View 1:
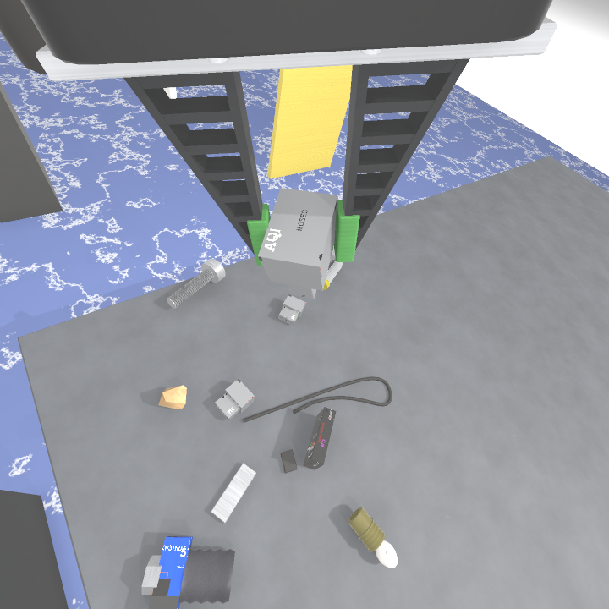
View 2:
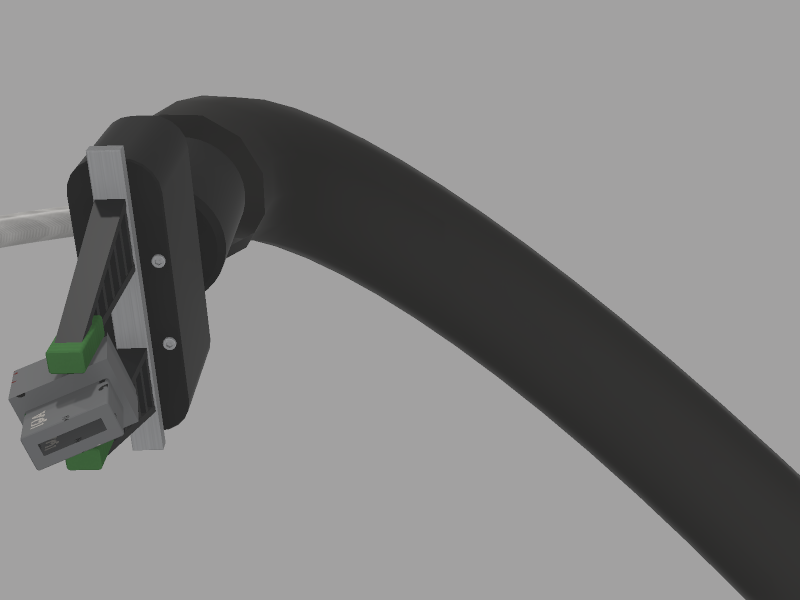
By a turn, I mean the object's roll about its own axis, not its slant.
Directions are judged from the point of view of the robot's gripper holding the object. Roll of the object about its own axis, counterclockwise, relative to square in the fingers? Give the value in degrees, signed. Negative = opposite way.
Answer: -16
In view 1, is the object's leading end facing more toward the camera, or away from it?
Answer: away
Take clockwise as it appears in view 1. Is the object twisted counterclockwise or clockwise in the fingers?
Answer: clockwise
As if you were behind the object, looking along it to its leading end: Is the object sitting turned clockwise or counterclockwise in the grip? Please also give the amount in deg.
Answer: 16° clockwise
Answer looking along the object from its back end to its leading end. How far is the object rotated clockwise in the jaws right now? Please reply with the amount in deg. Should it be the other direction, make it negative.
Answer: 16
